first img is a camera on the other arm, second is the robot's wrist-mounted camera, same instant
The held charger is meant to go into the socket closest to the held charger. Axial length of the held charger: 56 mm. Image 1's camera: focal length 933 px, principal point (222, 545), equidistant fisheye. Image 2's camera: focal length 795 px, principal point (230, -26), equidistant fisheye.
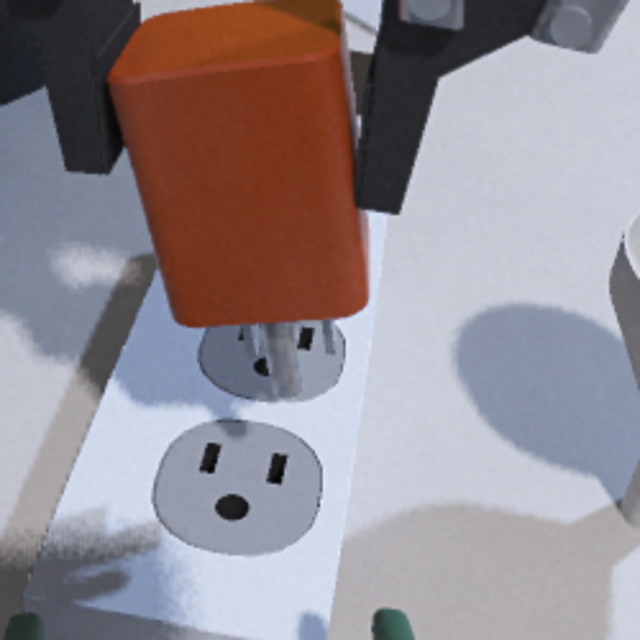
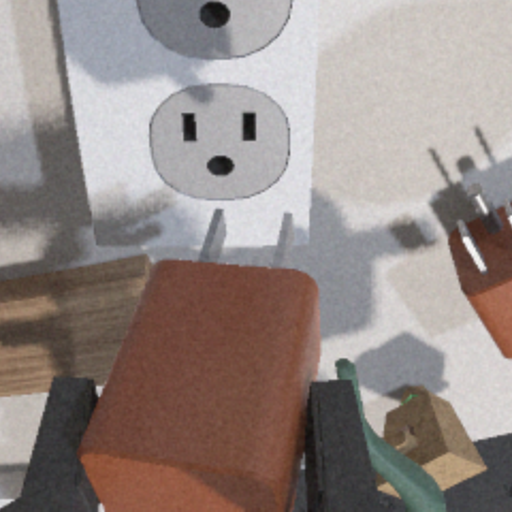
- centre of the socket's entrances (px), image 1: (238, 483)
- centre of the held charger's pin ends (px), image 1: (290, 366)
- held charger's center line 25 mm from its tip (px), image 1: (267, 233)
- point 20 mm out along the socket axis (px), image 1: (242, 404)
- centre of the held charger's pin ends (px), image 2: (257, 241)
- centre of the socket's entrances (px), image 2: (219, 145)
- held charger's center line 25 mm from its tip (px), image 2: (229, 344)
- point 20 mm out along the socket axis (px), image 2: (218, 208)
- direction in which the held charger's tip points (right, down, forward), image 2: [0.21, -0.43, 0.88]
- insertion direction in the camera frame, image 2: [0.00, -0.45, 0.89]
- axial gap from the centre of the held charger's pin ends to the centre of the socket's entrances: 30 mm
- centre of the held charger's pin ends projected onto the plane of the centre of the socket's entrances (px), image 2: (254, 143)
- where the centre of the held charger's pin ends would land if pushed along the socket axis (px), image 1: (279, 487)

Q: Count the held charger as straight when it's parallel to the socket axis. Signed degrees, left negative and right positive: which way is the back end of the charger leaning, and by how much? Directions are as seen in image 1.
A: -11.6°

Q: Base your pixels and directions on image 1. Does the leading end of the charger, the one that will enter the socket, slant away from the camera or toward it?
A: toward

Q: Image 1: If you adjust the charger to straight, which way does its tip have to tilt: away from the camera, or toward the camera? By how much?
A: Away from the camera, 2.1 degrees

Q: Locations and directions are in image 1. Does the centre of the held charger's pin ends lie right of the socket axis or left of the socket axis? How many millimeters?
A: 7 mm right
